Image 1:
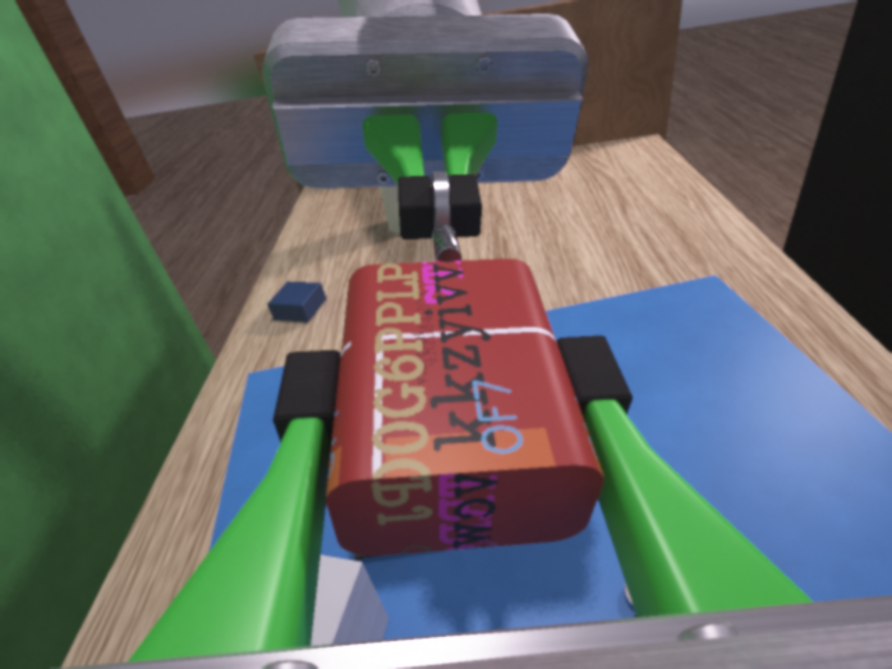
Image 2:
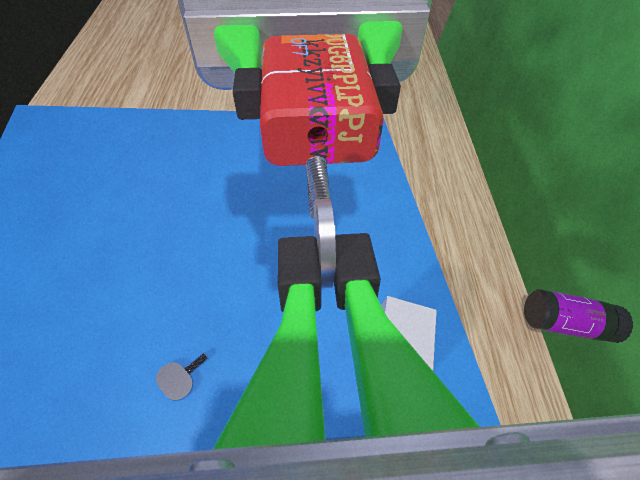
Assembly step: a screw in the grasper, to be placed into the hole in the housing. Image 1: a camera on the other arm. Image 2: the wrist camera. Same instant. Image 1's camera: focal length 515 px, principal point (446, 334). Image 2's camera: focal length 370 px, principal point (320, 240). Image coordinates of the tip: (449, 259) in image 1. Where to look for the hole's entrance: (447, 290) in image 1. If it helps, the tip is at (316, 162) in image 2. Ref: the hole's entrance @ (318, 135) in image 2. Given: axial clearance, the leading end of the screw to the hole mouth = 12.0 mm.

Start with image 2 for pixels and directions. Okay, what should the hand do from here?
Tilt the screw's rear end 12 degrees toward the viewer, pivoting on its tip. Move the screw 1.4 mm to the right. Then push it straight in.
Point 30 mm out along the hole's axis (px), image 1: (437, 218)
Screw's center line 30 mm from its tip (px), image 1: (440, 219)
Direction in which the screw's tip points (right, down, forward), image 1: [0.08, 0.49, -0.87]
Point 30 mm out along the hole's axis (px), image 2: (326, 208)
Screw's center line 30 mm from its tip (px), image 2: (324, 260)
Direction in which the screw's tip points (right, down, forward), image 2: [-0.08, -0.90, 0.43]
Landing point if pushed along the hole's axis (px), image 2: (313, 136)
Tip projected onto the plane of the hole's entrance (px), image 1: (454, 292)

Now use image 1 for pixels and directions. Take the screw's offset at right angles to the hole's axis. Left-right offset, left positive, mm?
-1.3 mm

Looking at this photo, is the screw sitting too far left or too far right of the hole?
It's sitting too far right.
